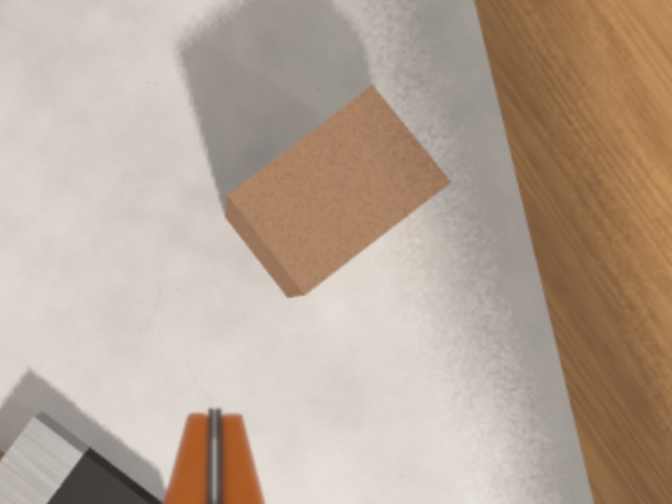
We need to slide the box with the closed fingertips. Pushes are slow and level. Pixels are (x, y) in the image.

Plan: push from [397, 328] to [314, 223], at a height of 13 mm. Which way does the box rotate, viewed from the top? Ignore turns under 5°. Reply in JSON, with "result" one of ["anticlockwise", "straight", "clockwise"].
{"result": "clockwise"}
